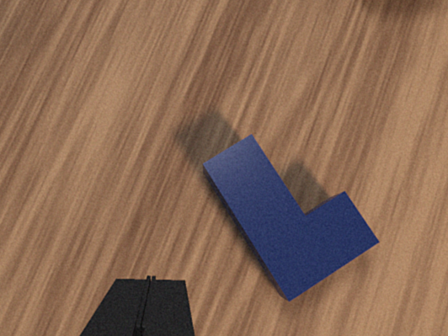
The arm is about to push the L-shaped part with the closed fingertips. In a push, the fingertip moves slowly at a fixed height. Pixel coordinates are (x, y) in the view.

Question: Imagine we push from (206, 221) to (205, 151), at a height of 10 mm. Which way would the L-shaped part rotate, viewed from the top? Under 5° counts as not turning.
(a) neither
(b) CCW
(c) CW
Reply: c
